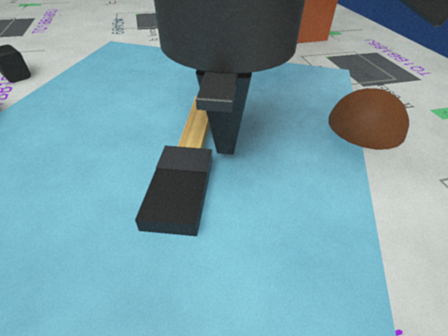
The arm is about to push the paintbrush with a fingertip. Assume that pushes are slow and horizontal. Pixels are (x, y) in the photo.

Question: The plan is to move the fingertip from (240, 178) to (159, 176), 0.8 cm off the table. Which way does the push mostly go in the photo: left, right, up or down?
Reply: left

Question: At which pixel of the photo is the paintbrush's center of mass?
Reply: (188, 156)

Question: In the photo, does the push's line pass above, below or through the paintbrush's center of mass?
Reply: Below it

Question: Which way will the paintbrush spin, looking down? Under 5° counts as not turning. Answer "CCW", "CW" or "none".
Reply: CW
